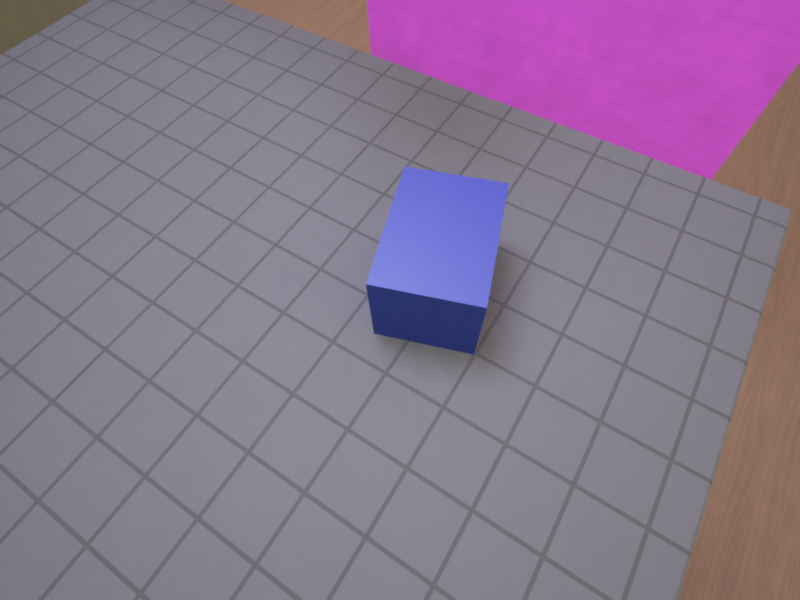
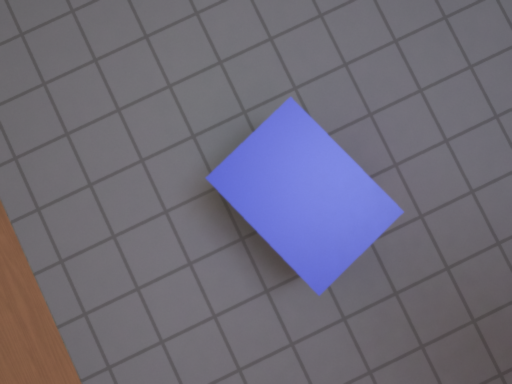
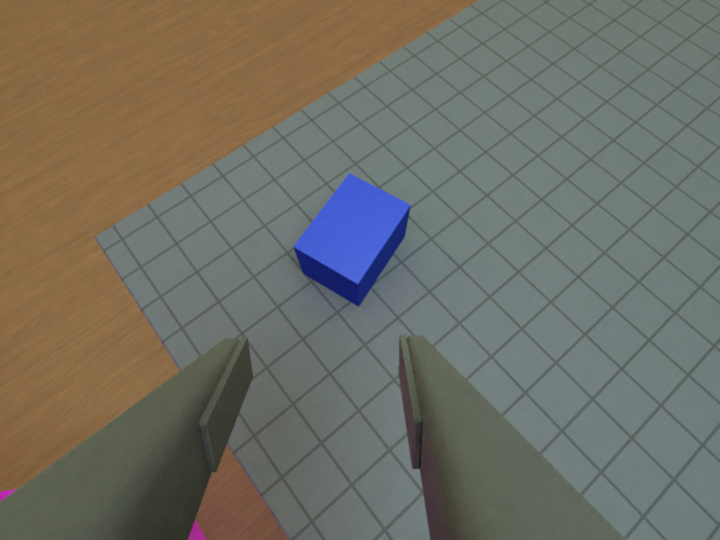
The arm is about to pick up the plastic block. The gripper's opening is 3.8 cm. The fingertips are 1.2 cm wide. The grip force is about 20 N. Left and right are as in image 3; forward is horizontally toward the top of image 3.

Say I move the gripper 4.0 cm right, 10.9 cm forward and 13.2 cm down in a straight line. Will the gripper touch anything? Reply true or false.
false
